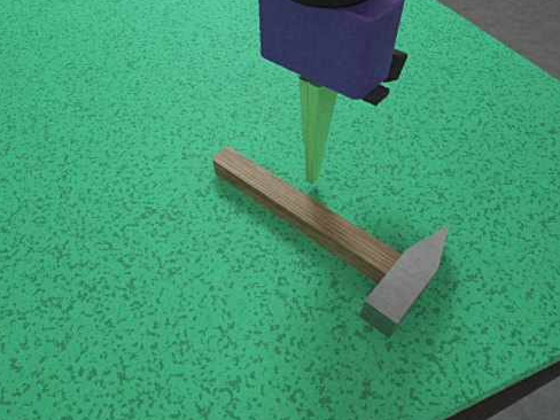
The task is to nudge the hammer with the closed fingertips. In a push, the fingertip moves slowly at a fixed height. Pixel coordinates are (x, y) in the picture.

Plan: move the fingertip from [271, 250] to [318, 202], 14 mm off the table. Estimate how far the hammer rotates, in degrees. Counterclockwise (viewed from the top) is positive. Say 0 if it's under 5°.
-19
